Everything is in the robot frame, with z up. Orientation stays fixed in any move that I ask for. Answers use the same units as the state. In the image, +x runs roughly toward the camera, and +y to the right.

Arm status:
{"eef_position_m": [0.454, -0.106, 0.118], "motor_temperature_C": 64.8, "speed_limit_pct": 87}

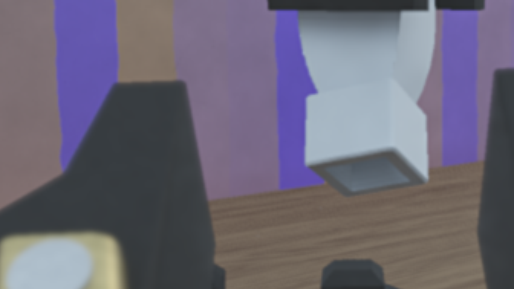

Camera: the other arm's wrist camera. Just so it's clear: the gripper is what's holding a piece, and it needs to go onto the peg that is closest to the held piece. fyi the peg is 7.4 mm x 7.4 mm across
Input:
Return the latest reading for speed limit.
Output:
87%
